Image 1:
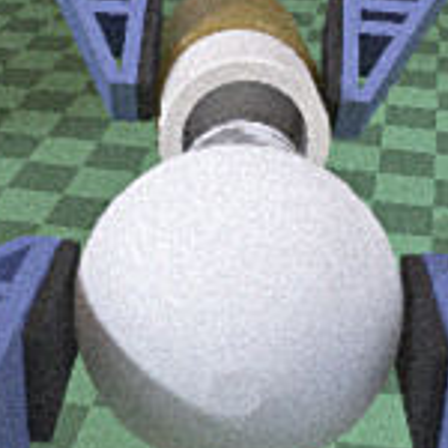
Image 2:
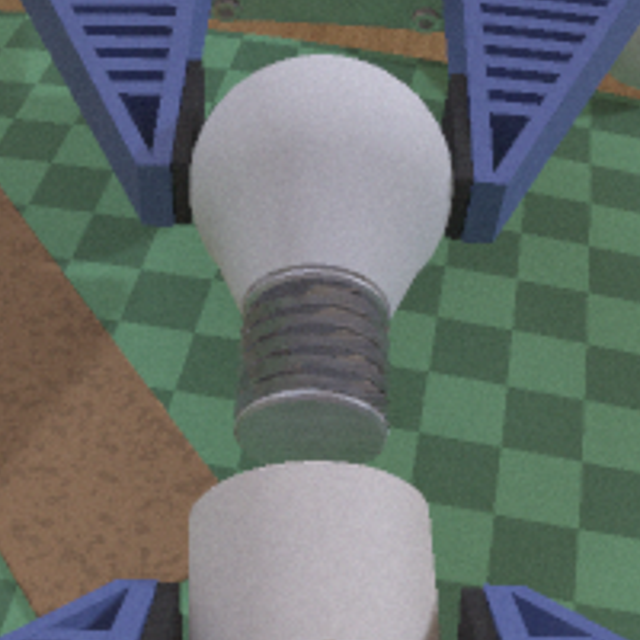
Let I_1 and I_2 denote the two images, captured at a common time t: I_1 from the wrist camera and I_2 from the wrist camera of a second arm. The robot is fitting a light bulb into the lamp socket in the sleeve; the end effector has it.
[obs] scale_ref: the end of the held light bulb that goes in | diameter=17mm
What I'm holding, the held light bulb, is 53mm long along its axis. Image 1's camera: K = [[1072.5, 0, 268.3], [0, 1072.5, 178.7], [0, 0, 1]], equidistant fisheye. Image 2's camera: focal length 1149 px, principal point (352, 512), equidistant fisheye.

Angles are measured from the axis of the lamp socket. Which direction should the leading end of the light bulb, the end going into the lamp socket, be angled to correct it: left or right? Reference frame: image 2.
right

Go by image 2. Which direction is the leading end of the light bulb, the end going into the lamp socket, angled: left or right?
left

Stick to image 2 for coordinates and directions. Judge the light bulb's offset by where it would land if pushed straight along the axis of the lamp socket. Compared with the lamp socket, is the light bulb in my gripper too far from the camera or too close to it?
It's too far from the camera.

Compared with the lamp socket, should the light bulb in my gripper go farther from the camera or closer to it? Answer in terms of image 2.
It should go closer to the camera.

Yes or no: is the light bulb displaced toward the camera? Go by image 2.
No
